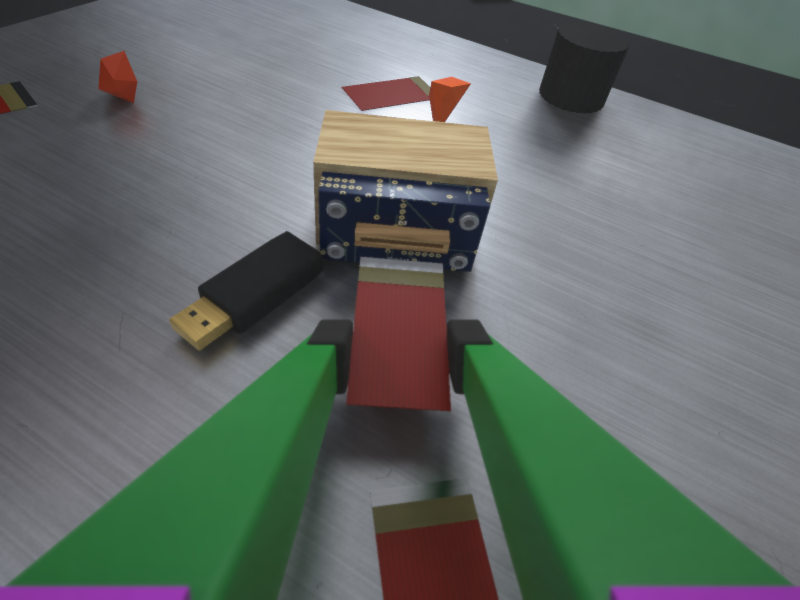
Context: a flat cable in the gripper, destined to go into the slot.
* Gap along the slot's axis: 7.8 mm
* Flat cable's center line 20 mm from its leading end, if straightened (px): (400, 311)
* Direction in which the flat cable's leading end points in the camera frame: [0.02, -0.75, 0.66]
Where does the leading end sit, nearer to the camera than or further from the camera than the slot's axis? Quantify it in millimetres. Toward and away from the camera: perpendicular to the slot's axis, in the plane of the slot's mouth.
0.0 mm
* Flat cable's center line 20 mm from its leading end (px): (400, 311)
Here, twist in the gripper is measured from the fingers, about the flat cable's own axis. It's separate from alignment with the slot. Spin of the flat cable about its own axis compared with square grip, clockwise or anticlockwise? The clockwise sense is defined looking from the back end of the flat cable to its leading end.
Clockwise
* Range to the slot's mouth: 15.6 cm
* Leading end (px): (401, 260)
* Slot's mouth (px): (402, 243)
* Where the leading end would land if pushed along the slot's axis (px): (402, 243)
